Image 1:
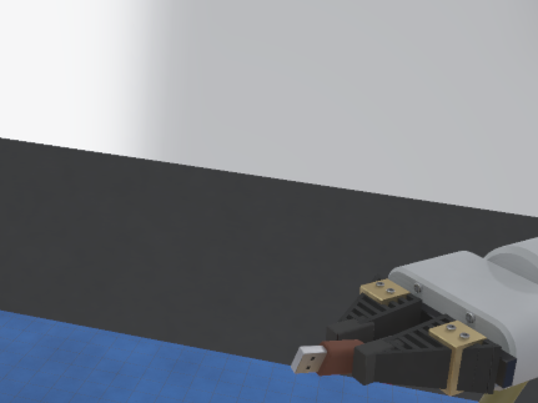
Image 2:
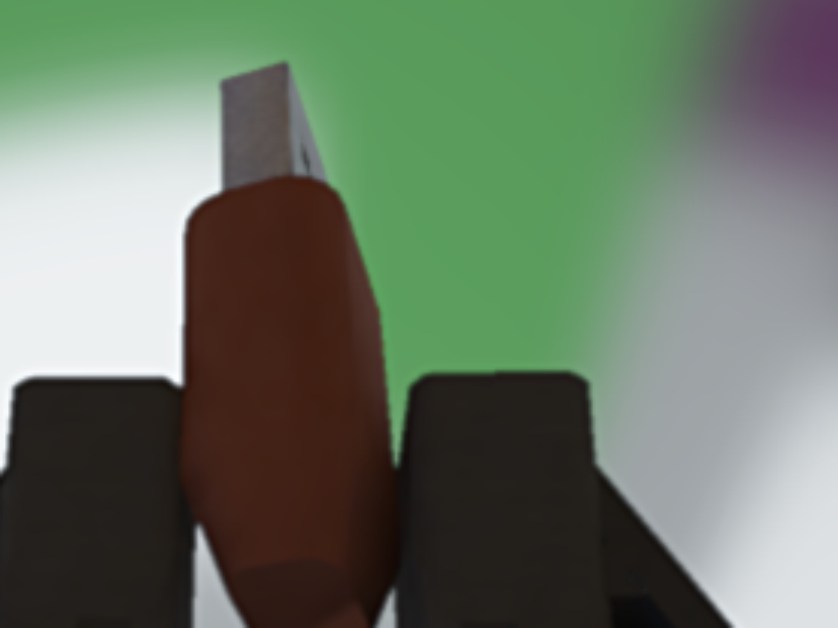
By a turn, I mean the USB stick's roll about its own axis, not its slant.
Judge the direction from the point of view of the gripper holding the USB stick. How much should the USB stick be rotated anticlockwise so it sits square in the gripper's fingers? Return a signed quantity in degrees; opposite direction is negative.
-15.5
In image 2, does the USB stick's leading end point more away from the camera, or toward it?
away
